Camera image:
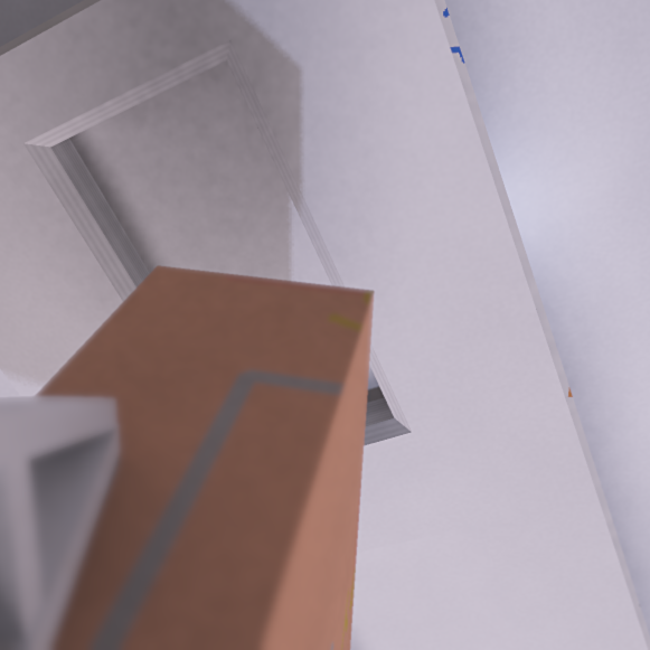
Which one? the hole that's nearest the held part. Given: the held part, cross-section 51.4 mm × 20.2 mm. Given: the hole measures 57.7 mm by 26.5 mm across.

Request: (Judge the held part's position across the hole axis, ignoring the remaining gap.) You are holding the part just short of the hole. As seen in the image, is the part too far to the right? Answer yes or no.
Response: Yes

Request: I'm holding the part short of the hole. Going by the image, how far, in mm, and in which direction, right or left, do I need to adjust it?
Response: 9.6 mm, left

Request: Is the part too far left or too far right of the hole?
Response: right

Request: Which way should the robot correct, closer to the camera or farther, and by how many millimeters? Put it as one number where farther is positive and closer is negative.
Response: -5.3 mm

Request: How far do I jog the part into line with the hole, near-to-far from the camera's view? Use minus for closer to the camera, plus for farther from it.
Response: -5.3 mm

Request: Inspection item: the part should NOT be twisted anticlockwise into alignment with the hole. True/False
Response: False

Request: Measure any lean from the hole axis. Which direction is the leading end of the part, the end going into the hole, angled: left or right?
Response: right

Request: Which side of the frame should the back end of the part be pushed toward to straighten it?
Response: Right

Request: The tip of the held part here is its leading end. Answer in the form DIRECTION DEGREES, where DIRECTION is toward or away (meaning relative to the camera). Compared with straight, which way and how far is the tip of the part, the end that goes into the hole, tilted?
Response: toward 4

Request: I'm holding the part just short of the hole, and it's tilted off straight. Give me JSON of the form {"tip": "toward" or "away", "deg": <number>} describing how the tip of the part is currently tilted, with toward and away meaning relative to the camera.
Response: {"tip": "toward", "deg": 4}

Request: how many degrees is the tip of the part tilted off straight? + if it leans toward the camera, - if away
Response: +4°
